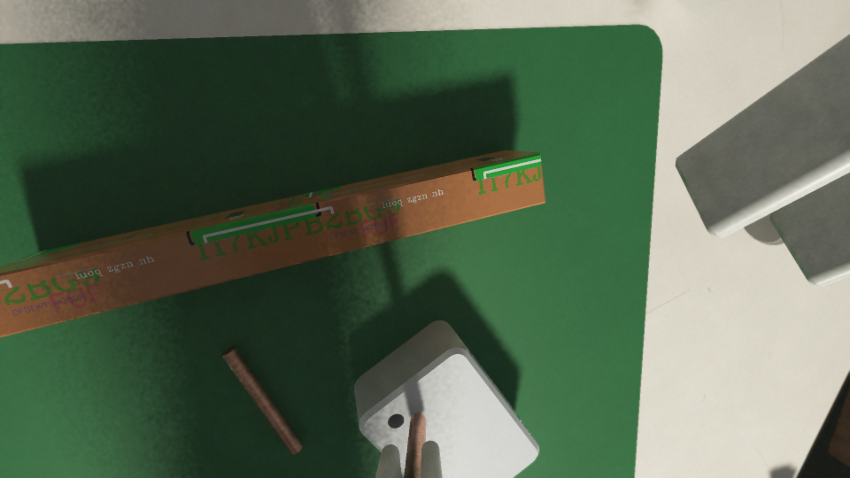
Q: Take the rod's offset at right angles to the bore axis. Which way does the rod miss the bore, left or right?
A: right
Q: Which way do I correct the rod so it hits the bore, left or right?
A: left
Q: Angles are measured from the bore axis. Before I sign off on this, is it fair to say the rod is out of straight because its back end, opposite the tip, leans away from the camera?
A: No
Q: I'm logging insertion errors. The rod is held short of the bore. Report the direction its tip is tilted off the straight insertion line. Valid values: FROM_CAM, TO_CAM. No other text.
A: FROM_CAM
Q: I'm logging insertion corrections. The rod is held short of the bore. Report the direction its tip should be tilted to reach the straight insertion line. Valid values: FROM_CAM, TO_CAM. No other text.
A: TO_CAM
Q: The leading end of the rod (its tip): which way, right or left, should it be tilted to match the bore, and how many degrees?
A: Left, 9°
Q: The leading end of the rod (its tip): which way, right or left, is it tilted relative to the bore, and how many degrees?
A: Right, 9°
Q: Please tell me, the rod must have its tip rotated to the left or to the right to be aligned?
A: To the left.
